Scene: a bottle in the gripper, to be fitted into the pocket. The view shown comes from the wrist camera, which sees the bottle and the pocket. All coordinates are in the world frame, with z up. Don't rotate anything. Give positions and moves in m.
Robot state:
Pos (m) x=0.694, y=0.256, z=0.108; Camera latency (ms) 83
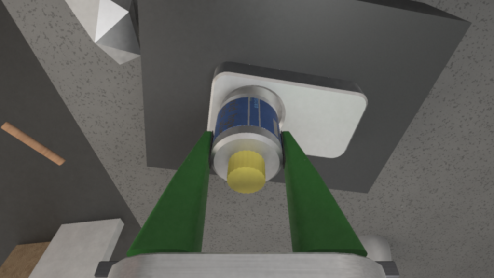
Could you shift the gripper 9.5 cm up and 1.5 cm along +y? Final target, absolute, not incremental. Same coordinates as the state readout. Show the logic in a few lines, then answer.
Now at x=0.694, y=0.256, z=0.108
Move by x=0.000, y=0.015, z=0.095
x: 0.694 + 0.000 = 0.694
y: 0.256 + 0.015 = 0.271
z: 0.108 + 0.095 = 0.203
Final answer: x=0.694, y=0.271, z=0.203
